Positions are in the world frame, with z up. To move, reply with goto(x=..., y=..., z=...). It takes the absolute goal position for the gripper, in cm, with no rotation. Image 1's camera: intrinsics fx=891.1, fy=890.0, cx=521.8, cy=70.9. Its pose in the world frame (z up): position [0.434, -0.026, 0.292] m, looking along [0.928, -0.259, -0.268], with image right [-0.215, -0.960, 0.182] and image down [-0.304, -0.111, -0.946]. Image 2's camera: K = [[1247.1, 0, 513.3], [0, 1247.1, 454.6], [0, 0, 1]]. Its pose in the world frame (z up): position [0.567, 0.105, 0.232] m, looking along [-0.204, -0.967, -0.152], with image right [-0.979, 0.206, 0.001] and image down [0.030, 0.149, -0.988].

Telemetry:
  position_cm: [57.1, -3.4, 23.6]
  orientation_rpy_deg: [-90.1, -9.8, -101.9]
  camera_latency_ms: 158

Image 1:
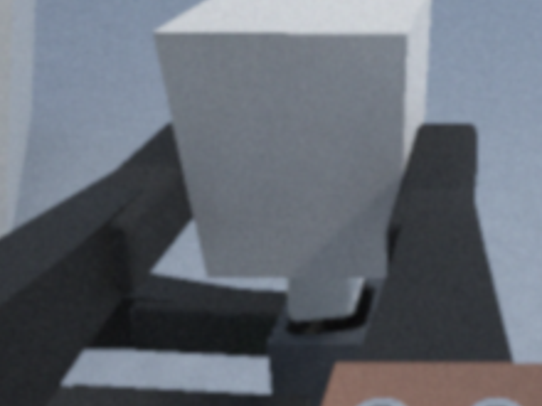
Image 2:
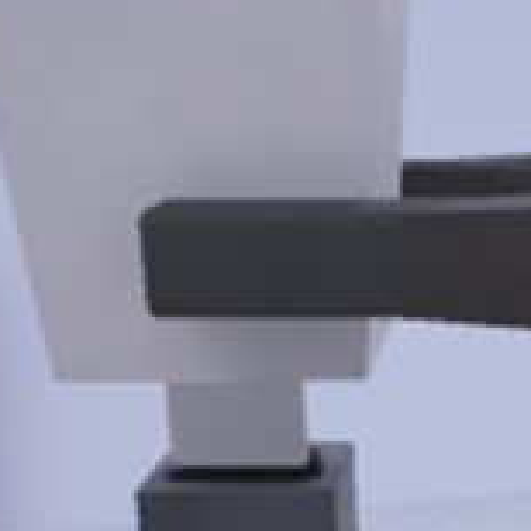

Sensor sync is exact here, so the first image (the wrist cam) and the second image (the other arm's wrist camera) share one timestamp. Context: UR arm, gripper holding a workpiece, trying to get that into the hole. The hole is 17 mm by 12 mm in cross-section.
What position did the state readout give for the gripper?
[57.1, -3.4, 23.6]

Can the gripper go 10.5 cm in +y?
goto(x=57.1, y=7.1, z=23.6)

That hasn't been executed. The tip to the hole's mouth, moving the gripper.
goto(x=57.1, y=-3.5, z=23.5)

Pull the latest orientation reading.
[-90.1, -9.8, -101.9]
